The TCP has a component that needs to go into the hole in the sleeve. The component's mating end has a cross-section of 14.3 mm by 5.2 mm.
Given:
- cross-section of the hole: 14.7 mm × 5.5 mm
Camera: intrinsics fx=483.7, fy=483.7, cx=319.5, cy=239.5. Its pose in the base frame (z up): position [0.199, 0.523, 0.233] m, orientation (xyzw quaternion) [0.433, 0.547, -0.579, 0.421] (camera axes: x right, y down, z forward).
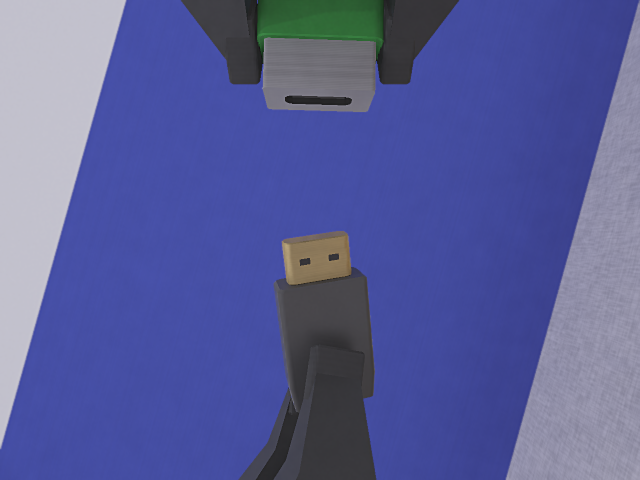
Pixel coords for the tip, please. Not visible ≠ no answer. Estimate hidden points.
(314, 236)

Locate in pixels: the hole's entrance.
(318, 100)

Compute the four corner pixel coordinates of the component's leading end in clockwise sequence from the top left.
(280, 239), (343, 229), (349, 234), (283, 244)

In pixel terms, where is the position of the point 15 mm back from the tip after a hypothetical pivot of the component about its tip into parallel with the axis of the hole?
(313, 306)

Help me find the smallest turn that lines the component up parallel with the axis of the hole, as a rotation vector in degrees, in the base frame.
[4, -7, 16]

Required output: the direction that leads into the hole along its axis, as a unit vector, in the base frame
[-0.97, 0.00, 0.25]

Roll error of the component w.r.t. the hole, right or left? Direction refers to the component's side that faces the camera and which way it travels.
right

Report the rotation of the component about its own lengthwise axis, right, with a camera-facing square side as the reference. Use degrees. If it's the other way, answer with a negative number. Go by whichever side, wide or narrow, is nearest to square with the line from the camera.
+11

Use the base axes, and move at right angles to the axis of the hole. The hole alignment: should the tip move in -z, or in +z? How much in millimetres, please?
0.1 mm -z

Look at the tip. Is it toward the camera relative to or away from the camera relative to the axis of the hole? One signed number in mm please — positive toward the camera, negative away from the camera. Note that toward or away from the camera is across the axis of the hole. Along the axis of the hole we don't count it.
0.0

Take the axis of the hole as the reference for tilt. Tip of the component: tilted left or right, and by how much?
Left by 7°

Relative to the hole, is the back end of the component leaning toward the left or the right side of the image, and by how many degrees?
Toward the right side, 7 degrees

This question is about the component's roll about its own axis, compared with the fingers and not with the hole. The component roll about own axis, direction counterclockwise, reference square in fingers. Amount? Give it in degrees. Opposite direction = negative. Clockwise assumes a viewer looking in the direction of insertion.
+5

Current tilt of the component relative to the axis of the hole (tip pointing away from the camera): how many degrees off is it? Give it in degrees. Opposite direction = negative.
-16

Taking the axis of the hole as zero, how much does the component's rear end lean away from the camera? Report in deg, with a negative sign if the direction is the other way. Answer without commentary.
+16

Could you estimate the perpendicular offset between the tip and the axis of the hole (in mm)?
0.1

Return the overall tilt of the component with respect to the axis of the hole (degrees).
18
